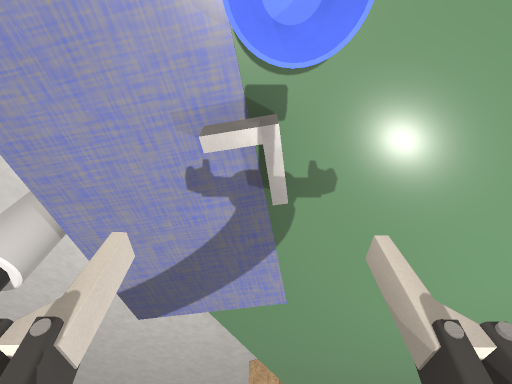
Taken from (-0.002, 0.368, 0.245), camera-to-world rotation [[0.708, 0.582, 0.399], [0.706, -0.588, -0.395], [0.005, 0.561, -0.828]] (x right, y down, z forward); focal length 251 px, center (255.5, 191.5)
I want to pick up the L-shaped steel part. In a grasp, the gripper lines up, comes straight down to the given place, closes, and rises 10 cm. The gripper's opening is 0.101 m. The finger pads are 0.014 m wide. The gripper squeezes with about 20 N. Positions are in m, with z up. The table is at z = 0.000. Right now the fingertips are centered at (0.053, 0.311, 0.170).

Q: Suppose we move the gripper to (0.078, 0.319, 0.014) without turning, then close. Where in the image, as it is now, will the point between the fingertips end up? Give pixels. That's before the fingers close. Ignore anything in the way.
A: (277, 135)

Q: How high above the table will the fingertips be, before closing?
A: 0.014 m

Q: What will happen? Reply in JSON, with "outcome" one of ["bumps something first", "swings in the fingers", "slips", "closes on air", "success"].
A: {"outcome": "bumps something first"}

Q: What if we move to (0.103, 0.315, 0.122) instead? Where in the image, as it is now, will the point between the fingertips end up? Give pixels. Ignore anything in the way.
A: (310, 226)

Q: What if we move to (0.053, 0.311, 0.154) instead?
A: (251, 221)
